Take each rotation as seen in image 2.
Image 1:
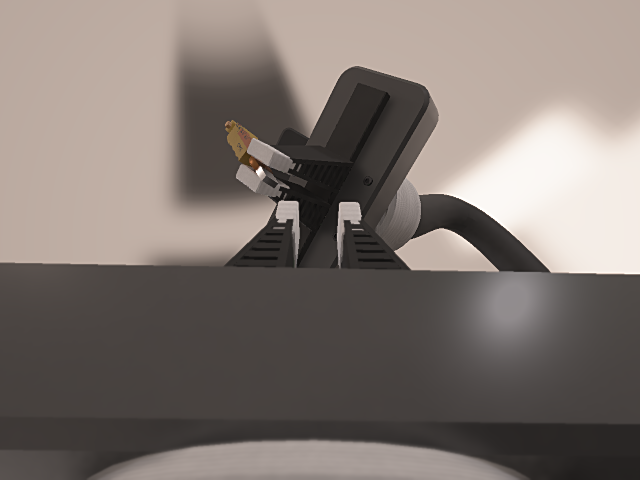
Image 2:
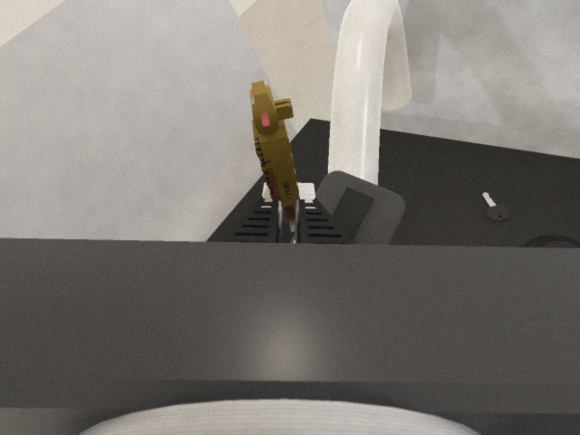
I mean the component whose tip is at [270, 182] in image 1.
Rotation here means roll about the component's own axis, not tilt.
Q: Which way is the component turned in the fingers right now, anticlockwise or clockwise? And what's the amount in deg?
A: anticlockwise, 10°

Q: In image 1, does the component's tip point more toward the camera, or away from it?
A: toward
